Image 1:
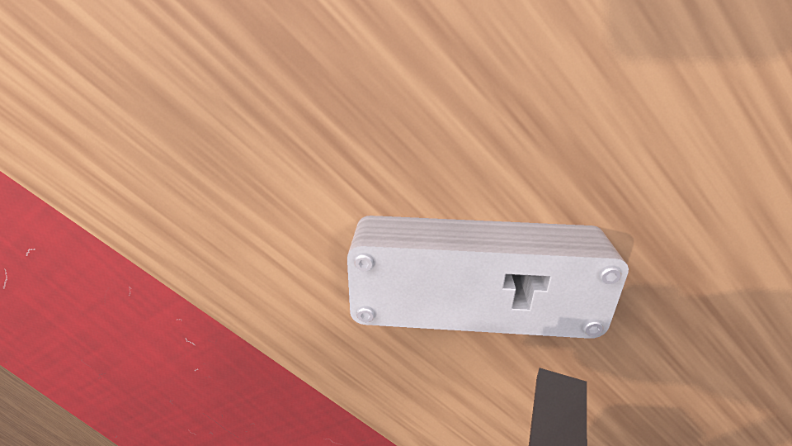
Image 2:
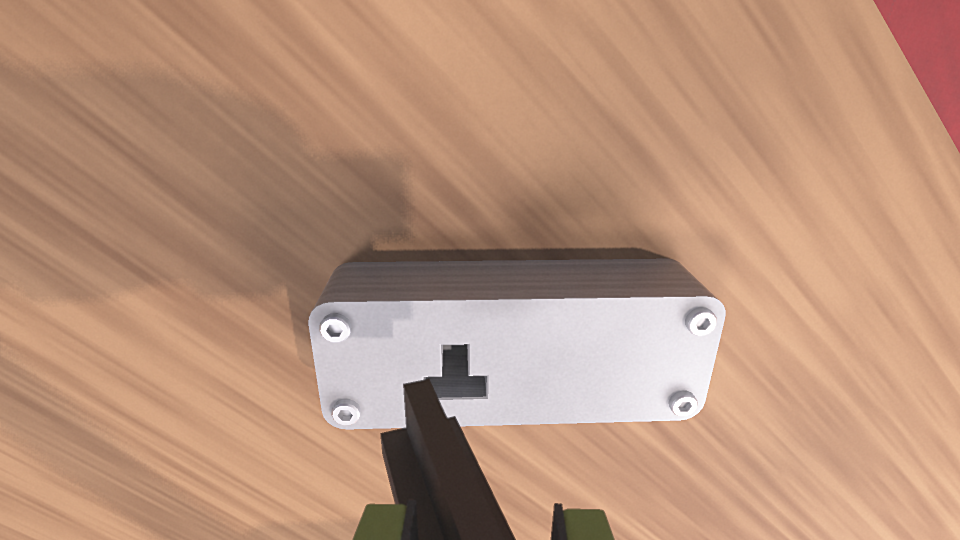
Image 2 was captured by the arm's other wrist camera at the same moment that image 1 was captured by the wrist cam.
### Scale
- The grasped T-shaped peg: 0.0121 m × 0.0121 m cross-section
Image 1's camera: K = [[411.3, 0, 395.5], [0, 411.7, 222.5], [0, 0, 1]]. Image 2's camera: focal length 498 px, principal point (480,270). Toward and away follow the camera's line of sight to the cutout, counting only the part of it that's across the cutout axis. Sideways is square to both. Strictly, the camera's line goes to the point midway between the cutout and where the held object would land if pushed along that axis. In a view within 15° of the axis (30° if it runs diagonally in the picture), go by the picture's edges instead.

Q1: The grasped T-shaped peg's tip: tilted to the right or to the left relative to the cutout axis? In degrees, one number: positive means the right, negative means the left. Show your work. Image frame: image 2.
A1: Tip at (418,413)
20 mm back along its center line: (456,512)
If it were straight, that would be at (407,525)
The difference has a component of 48.7 px to the right
At about 8.3 px/mm, that's 48.7 / 8.3 = 5.9 mm
Its back end leans asin(5.9 / 20) = 17° that way, so its tip points to the left
Answer: -17
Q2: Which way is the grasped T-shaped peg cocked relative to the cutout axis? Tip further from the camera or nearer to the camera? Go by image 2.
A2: Further
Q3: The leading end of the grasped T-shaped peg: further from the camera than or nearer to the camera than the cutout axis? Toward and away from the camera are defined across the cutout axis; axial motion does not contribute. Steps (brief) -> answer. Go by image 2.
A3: Image 2: tip at (418,413), cutout at (455,372)
Image 1: tip at (557,388), cutout at (524,293)
Let g be the gap along the axis, d the offset away from image 2's camera, and s the offset to the right in image 2
s ≈ -6.4 mm
In image 2 it looks 6.2 mm out along the axis: 0.58 g + 0.81 d + 0.04 s = 6.2
In image 1 it looks 27.2 mm out along the axis: 0.64 g - 0.69 d - 0.34 s = 27.2
Solving: g = 26.9 mm, d = -11.3 mm
Answer: Nearer
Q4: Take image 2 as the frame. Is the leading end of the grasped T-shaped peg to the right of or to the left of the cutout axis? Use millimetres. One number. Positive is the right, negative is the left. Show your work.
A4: Tip at (418,413), cutout at (455,372)
Gap along the axis ≈ 26.8 mm
Pushed straight in, it lands at (426,326)
Its miss has a component of 30.4 px to the left
Scale that way ≈ 4.76 px/mm
Offset = 30.4 / 4.76 = 6.4 mm
Answer: -6.4
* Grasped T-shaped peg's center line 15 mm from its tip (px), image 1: (554,437)
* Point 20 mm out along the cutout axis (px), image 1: (538,338)
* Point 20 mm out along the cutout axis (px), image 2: (455,438)
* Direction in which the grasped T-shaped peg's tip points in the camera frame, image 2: [-0.34, -0.35, 0.87]
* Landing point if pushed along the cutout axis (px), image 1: (536,321)
